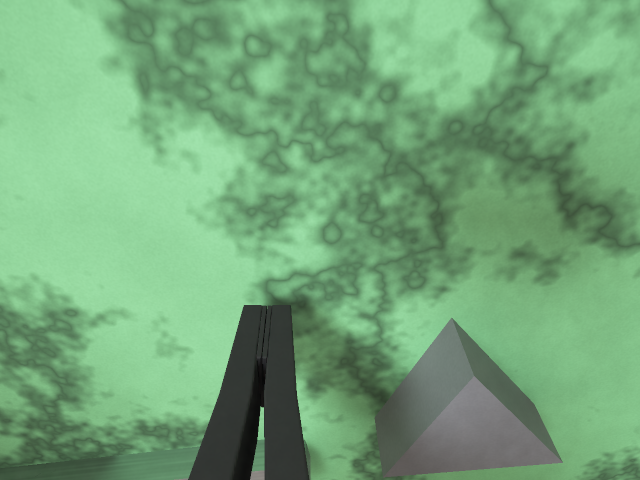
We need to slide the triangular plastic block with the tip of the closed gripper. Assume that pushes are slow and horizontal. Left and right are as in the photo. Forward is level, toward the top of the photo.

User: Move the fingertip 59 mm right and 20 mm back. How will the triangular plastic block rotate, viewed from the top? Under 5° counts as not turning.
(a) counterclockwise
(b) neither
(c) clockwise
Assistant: c

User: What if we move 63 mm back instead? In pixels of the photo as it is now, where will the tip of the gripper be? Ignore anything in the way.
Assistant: [280, 456]

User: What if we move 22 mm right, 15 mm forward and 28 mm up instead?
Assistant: [365, 380]

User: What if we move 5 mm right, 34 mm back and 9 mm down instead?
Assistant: [291, 382]
